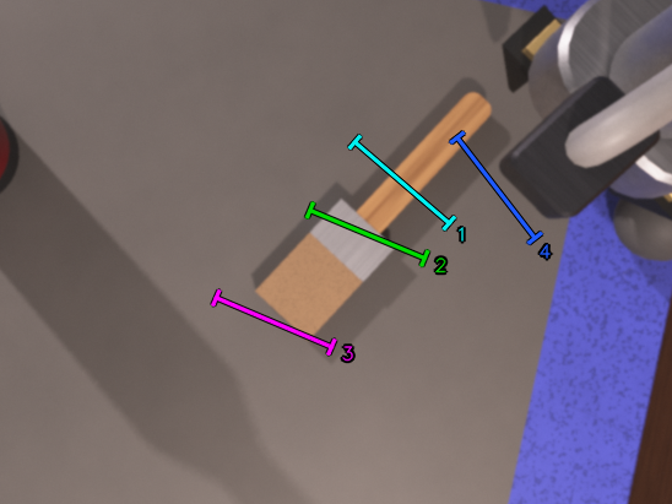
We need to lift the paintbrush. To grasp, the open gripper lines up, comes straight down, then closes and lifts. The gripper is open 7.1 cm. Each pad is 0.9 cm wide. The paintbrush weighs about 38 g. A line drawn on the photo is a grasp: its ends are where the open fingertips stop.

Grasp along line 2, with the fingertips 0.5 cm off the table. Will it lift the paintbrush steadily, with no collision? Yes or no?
Yes
